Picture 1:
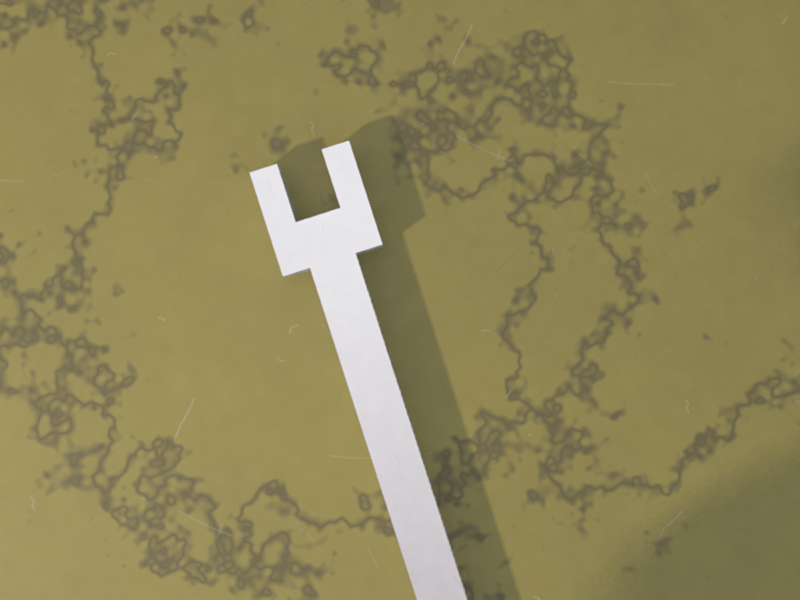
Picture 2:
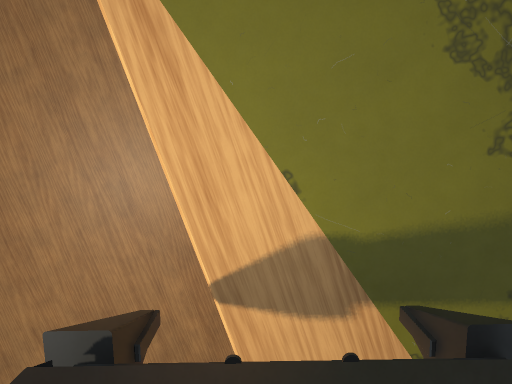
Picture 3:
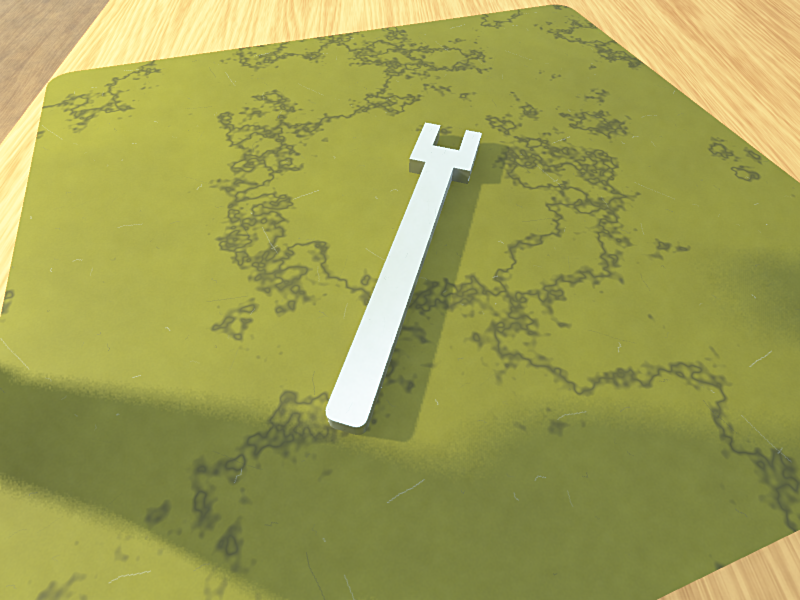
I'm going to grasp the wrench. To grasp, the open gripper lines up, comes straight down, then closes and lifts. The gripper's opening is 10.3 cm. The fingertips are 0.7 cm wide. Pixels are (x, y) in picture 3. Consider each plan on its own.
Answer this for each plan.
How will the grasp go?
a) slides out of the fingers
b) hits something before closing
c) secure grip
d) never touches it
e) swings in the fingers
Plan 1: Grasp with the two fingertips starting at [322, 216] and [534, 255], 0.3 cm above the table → c
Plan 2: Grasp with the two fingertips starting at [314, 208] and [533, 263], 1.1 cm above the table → d
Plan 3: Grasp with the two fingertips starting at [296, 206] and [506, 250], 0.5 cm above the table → c
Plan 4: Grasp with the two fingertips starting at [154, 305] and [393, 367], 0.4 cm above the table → e
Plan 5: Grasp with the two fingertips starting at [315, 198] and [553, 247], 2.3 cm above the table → d
